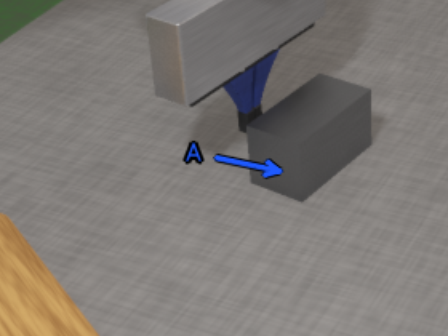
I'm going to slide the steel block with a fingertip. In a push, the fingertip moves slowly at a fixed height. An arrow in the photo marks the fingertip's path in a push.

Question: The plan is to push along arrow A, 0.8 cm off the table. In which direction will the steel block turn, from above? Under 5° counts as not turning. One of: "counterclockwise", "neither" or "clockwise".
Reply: counterclockwise
